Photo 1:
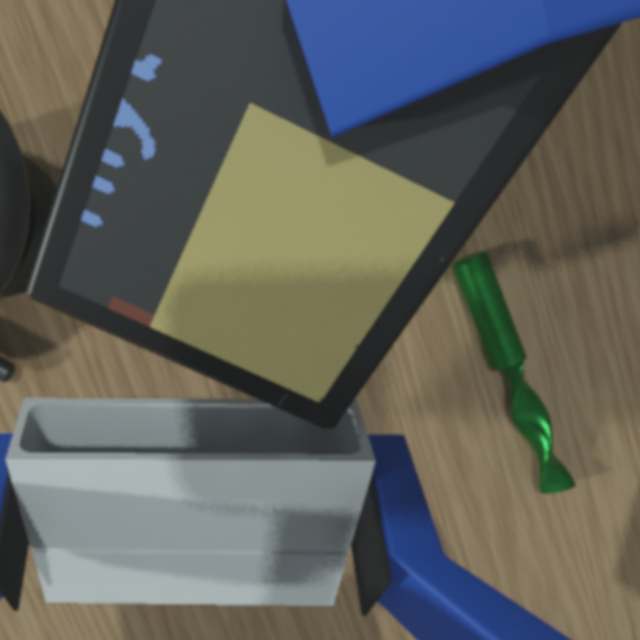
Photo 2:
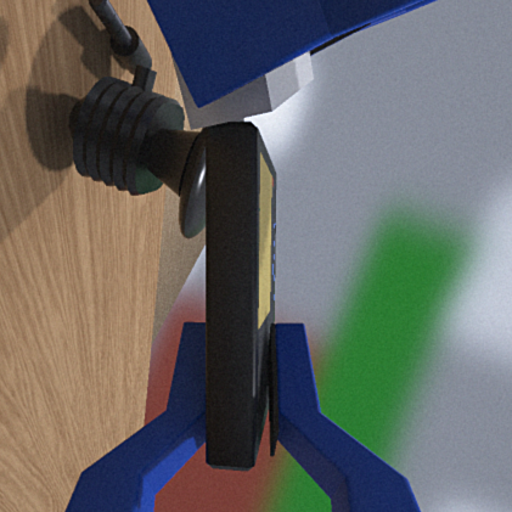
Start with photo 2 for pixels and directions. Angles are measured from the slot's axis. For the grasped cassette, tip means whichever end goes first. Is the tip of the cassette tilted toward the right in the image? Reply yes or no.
yes
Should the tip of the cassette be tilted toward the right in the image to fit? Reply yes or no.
no
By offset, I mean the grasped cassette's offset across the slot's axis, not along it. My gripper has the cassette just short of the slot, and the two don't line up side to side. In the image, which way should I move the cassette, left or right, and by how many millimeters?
Right, 6.2 mm
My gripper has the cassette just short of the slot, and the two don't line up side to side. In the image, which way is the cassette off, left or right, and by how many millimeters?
Left, 6.2 mm
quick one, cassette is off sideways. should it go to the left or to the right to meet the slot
to the right
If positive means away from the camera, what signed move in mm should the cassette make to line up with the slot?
-2.5 mm
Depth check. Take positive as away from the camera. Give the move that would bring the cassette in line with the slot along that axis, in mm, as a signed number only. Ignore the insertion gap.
-2.5
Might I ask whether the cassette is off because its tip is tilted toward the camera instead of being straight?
No
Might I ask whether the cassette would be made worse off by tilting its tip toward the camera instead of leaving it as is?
No
